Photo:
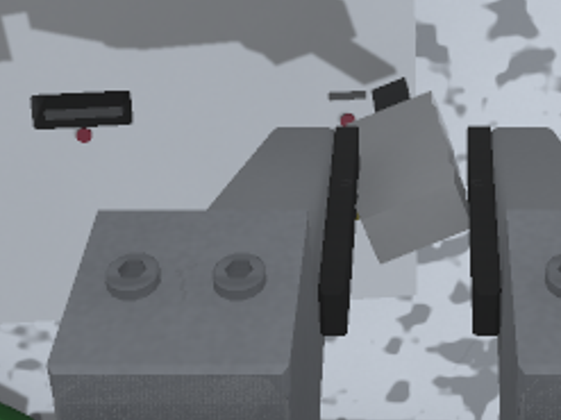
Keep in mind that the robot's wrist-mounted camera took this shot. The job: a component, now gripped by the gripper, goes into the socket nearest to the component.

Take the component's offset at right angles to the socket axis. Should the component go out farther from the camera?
Yes

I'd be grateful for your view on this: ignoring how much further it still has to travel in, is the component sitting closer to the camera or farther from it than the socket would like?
closer

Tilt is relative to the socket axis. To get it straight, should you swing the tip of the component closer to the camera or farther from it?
closer

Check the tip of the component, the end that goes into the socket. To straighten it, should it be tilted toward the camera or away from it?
Toward the camera

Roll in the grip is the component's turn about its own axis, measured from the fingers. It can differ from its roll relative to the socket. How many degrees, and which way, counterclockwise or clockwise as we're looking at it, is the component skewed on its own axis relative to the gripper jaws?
20.7 degrees counterclockwise

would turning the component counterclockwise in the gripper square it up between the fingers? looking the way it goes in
no

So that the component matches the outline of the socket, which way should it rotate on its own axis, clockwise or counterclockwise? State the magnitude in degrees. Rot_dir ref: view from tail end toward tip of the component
Clockwise, 19.9 deg

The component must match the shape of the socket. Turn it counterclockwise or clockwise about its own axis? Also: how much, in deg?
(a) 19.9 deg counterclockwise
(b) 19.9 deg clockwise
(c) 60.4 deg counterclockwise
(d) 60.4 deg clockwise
b
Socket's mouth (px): (347, 95)
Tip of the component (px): (389, 86)
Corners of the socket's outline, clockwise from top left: (328, 92), (365, 90), (366, 99), (328, 101)
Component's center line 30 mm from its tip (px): (409, 187)
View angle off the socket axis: 27.6 deg
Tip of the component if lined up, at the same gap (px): (347, 102)
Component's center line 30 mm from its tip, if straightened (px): (411, 216)
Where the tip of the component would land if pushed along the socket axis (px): (388, 80)
